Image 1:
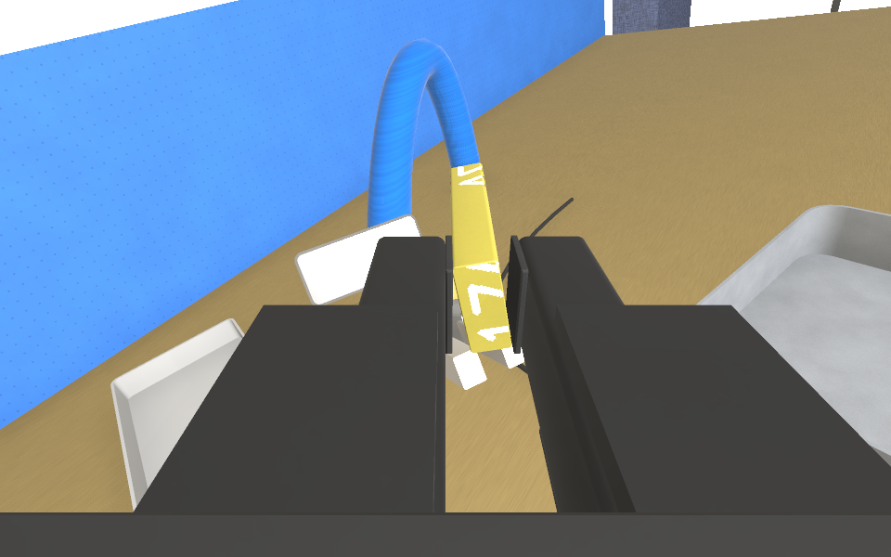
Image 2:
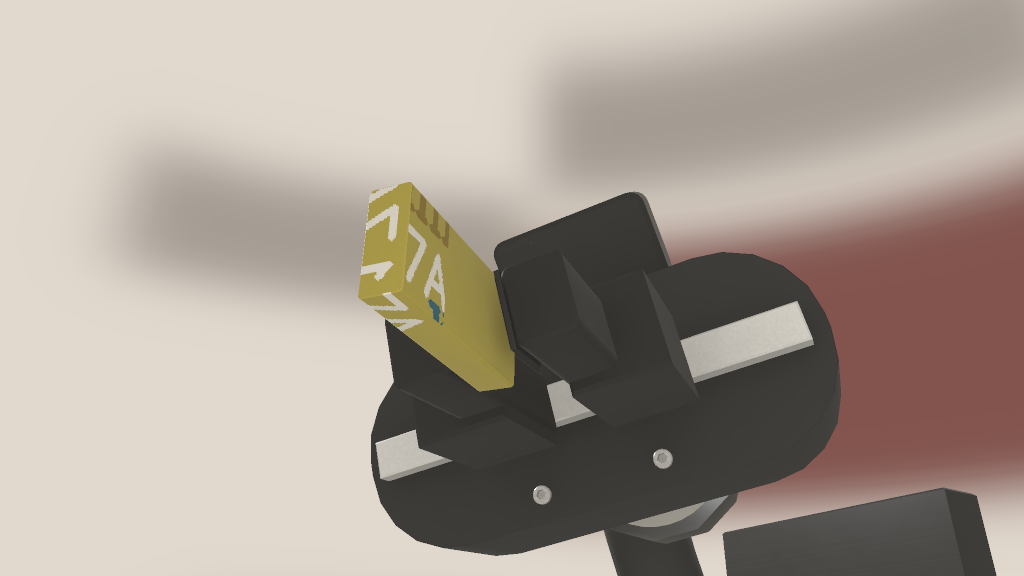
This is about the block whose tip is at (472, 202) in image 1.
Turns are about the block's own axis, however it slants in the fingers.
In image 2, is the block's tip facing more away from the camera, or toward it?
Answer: toward
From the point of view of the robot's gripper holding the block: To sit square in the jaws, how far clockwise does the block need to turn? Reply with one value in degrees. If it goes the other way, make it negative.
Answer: 11
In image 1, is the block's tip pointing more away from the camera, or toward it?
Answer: away
